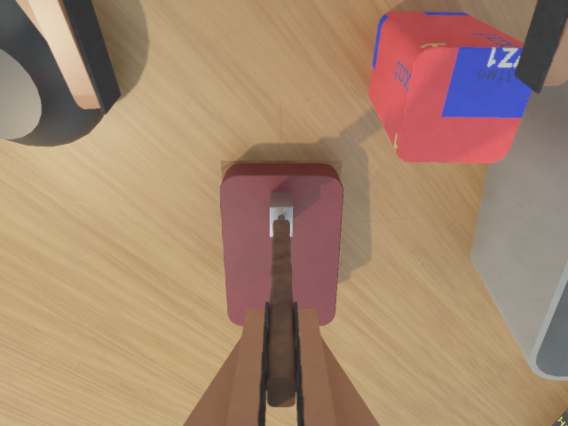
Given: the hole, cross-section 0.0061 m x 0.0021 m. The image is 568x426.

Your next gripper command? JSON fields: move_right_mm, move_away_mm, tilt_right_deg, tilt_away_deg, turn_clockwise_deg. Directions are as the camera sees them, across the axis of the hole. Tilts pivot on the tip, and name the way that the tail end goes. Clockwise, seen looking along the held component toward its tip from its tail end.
{"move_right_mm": 0.0, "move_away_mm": 0.0, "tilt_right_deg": 0, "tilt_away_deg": 0, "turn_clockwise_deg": 0}
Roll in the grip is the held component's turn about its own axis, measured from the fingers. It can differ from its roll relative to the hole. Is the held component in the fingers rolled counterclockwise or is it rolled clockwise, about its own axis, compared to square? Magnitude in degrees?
0.0°
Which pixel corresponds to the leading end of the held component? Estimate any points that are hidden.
[281, 222]
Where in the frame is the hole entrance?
[281, 222]
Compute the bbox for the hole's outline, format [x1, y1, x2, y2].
[278, 215, 284, 229]
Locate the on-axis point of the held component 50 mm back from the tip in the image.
[281, 307]
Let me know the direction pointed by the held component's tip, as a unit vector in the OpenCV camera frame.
[0.00, -0.41, 0.91]
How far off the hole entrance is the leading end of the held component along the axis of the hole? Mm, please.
0.1 mm
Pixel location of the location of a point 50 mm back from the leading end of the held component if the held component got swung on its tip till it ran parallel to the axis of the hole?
[281, 307]
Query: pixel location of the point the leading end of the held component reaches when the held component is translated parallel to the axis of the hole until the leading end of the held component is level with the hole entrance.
[281, 222]
